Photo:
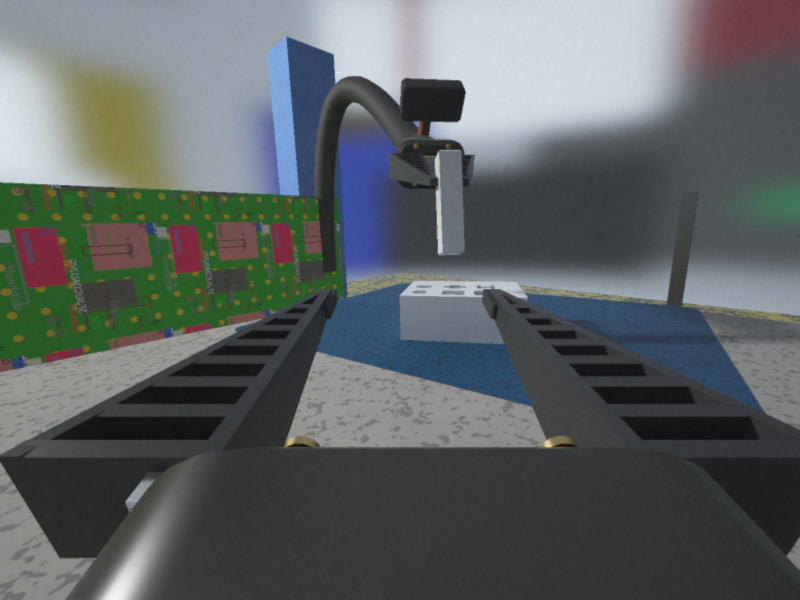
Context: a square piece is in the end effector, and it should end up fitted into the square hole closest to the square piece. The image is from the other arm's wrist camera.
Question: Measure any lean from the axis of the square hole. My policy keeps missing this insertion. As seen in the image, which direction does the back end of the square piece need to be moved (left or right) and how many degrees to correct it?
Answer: Right, 2 degrees
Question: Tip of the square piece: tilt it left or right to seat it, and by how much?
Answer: Left by 2°
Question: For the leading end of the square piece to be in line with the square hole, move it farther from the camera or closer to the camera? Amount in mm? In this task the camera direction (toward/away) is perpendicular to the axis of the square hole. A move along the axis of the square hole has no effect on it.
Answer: Can't tell exactly from this view: probably between 14.0 mm closer and 5.0 mm farther. A closer look or another angle would help.
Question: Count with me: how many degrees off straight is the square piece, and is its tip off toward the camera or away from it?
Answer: 11 degrees, toward the camera.
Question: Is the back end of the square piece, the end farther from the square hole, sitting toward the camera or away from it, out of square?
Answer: Away from it
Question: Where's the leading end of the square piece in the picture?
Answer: (451, 254)
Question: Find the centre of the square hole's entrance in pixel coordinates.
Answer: (453, 292)
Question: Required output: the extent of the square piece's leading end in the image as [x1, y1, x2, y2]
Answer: [439, 252, 462, 255]
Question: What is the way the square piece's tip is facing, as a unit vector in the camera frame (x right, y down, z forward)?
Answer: [0.04, 1.00, 0.02]
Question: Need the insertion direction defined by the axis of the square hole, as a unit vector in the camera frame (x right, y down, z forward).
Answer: [0.02, 0.98, 0.21]
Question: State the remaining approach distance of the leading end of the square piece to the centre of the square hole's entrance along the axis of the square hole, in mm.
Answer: 32.7 mm
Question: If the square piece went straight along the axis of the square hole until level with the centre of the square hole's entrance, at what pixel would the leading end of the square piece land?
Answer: (450, 292)
